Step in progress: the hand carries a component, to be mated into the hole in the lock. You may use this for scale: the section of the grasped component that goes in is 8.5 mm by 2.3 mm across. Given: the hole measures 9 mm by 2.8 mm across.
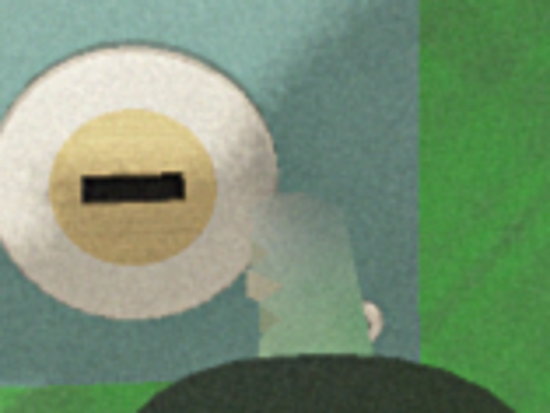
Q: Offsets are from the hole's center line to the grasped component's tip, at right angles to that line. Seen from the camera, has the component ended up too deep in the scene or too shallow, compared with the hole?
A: Too deep
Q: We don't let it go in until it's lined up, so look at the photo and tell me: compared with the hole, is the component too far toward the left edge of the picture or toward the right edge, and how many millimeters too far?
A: Toward the right edge, 13.3 mm
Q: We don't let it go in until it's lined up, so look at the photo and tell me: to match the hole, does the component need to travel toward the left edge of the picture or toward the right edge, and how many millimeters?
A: Toward the left edge, 13.3 mm
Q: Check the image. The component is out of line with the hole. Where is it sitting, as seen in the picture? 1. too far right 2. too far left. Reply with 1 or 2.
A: 1
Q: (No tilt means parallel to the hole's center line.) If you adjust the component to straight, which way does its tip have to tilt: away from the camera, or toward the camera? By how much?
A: Away from the camera, 2 degrees
